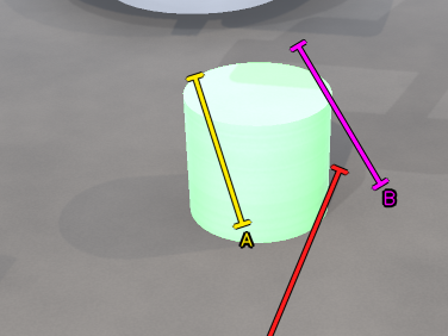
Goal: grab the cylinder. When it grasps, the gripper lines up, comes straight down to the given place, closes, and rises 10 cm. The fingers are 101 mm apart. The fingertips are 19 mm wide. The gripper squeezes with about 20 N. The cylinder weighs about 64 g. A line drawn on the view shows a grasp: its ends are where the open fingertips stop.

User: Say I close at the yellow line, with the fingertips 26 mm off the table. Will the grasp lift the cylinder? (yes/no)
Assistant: yes
